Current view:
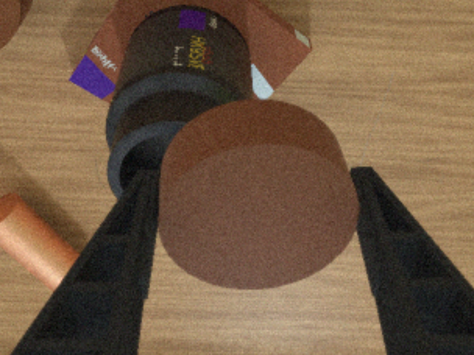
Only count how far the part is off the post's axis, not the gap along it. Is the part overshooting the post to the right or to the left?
right
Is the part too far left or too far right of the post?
right
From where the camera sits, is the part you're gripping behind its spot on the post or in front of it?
In front
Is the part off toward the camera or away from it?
toward
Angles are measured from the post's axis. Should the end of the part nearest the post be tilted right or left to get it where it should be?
right
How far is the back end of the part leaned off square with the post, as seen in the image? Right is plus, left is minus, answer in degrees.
3°
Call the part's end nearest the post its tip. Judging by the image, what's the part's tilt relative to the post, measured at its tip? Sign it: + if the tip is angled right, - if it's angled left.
-3°
